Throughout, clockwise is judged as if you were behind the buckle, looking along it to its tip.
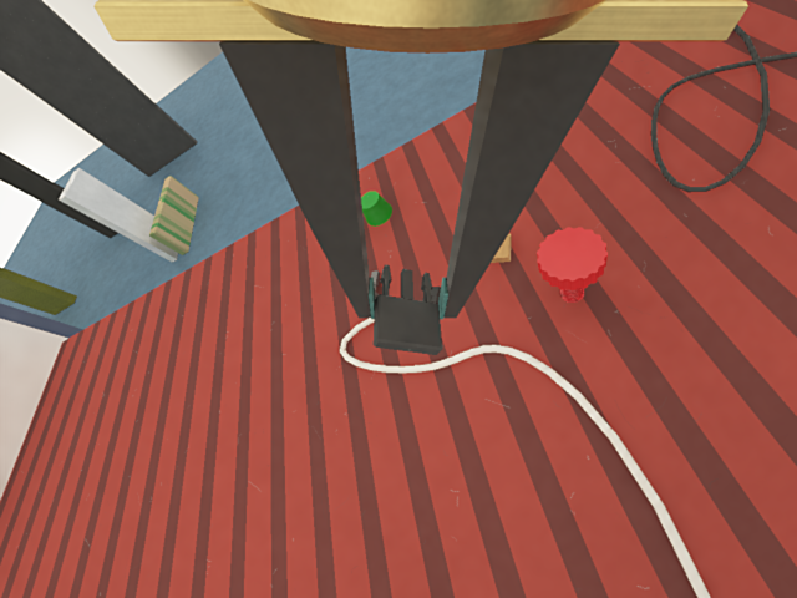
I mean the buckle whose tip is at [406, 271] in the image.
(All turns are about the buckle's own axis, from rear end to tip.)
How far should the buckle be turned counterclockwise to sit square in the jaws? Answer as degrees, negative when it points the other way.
17.2

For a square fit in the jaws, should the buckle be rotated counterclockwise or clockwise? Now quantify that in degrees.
17.2° counterclockwise
